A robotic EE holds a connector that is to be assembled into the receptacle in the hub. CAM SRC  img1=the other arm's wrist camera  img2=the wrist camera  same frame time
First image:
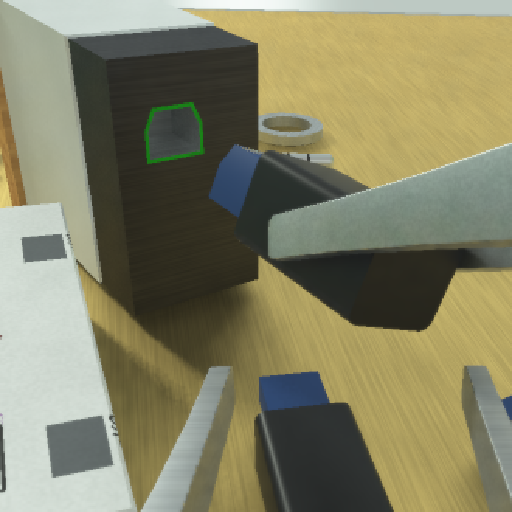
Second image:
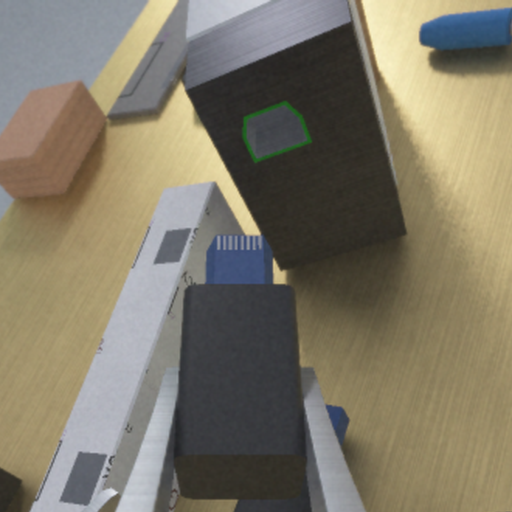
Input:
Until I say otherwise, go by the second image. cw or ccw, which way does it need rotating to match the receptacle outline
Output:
ccw
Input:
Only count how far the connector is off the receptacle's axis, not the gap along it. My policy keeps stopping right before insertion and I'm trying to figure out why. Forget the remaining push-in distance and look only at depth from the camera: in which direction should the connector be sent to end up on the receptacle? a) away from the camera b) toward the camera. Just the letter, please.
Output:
a
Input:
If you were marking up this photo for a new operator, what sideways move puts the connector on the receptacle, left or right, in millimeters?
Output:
Right, 8.1 mm
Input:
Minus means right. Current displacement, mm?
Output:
8.1 mm
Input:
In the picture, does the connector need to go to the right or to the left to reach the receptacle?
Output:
It needs to go to the right.
